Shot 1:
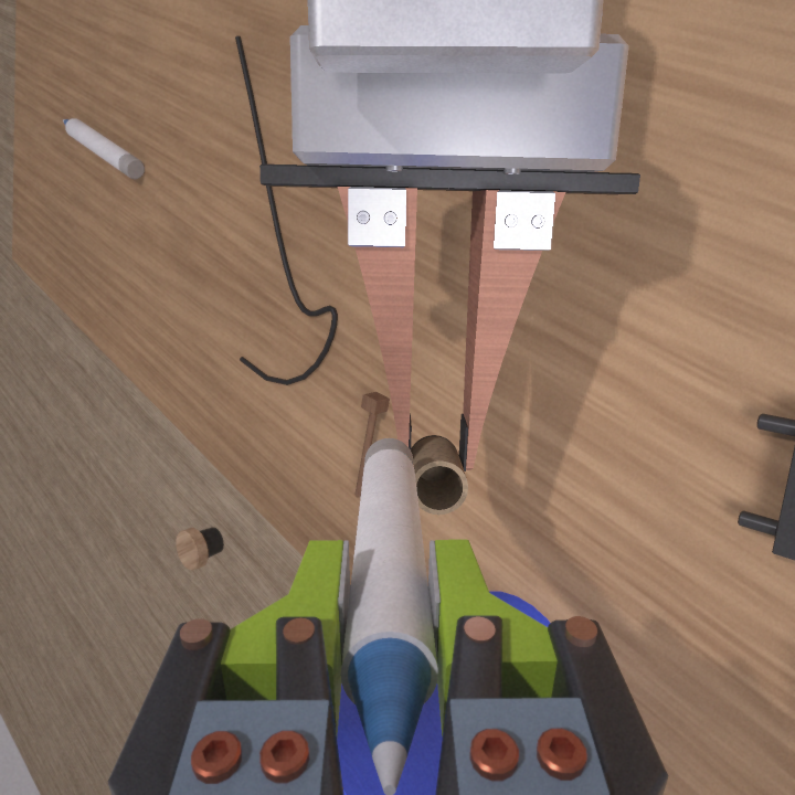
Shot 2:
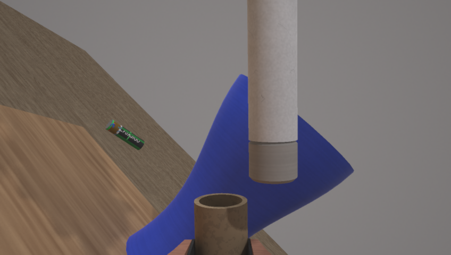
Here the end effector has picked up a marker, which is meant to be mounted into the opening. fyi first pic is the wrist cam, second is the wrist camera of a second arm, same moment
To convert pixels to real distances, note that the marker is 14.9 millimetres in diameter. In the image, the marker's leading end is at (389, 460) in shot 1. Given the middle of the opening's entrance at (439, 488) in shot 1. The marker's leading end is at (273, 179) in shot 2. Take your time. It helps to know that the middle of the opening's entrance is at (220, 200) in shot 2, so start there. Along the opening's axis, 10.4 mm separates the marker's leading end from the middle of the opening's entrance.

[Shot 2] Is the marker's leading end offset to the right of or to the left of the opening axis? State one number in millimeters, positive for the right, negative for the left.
17.4
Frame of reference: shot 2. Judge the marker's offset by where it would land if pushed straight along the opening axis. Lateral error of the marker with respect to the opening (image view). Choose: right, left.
Right
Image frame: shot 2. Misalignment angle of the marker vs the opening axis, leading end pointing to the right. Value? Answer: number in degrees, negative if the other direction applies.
0
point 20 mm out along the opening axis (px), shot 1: (444, 512)
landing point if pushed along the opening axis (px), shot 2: (273, 211)
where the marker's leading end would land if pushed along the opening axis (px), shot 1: (389, 450)
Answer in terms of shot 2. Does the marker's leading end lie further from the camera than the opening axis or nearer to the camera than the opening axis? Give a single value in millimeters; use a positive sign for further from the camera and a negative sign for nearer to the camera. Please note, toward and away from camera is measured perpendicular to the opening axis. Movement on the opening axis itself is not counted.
-12.2
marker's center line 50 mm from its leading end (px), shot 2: (272, 15)
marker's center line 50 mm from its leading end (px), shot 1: (389, 529)
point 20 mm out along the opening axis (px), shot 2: (219, 144)
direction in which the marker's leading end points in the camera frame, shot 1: [-0.01, -0.23, 0.97]
